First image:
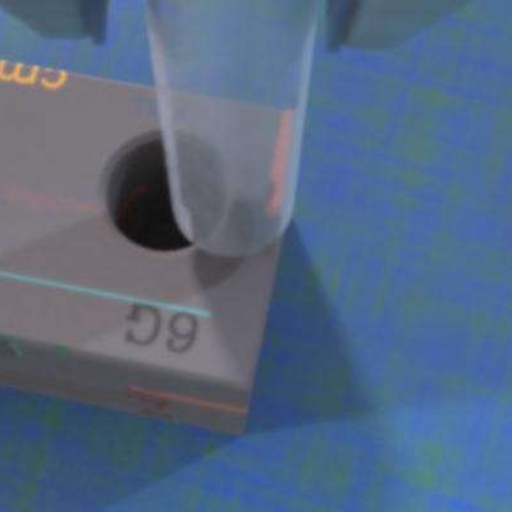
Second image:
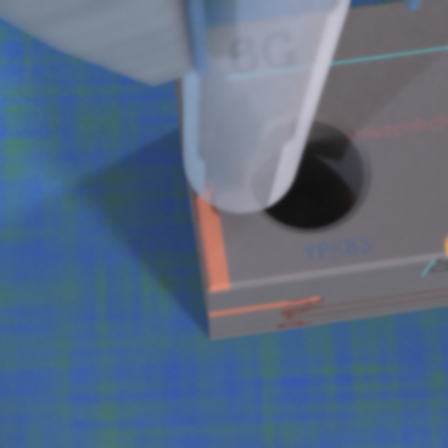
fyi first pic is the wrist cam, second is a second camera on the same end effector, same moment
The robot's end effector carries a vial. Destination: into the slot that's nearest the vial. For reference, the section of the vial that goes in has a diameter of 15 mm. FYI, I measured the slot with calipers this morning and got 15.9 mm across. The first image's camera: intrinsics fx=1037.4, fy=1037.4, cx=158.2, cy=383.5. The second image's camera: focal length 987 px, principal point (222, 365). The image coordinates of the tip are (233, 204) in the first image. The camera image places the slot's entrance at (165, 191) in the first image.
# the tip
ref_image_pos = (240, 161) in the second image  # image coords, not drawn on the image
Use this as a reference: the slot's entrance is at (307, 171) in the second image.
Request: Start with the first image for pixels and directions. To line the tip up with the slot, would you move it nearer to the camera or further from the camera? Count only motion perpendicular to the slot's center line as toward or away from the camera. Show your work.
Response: The first image: tip at (233, 204), slot at (165, 191)
The second image: tip at (240, 161), slot at (307, 171)
Let g be the gap along the axis, d the offset away from the first image's camera, and s the offset to the right in the first image
s ≈ 8.5 mm
In the first image it looks -2.4 mm out along the axis: 0.4 g + 0.91 d - 0.07 s = -2.4
In the second image it looks -0.6 mm out along the axis: 0.37 g - 0.76 d - 0.53 s = -0.6
Solving: g = 3.4 mm, d = -3.5 mm
So: Further
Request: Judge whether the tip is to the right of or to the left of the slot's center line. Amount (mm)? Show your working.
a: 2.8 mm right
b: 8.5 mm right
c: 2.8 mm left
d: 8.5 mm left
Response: Tip at (233, 204), slot at (165, 191)
Gap along the axis ≈ 3.6 mm
Pushed straight in, it lands at (232, 214)
Its miss has a component of 66.0 px to the right
Scale that way ≈ 7.74 px/mm
Offset = 66.0 / 7.74 = 8.5 mm
So: b
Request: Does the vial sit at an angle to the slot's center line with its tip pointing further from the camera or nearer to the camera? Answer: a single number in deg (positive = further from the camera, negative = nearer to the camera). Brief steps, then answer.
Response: Tip at (233, 204)
30 mm back along its center line: (231, 74)
If it were straight, that would be at (239, 83)
The difference has a component of 9.8 px further from the camera
At about 9.33 px/mm, that's 9.8 / 9.33 = 1.1 mm
Its tail end leans asin(1.1 / 30) = 2° that way, so its tip points nearer to the camera
So: -2
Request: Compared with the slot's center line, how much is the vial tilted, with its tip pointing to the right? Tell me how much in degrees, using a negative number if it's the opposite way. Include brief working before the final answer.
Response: Tip at (233, 204)
30 mm back along its center line: (231, 74)
If it were straight, that would be at (239, 83)
The difference has a component of 7.4 px to the left
At about 10.29 px/mm, that's 7.4 / 10.29 = 0.7 mm
Its tail end leans asin(0.7 / 30) = 1° that way, so its tip points to the right
So: +1
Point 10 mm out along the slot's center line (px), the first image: (162, 158)
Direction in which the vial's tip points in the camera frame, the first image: [0.07, 0.26, 0.96]
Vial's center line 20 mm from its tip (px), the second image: (249, 98)
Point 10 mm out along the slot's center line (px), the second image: (313, 142)
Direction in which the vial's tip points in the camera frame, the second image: [-0.04, 0.15, 0.99]
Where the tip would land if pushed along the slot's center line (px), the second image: (239, 170)
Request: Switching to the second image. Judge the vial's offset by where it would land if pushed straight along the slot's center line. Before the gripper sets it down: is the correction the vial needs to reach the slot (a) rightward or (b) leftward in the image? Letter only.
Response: a
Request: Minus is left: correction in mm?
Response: 9.1 mm
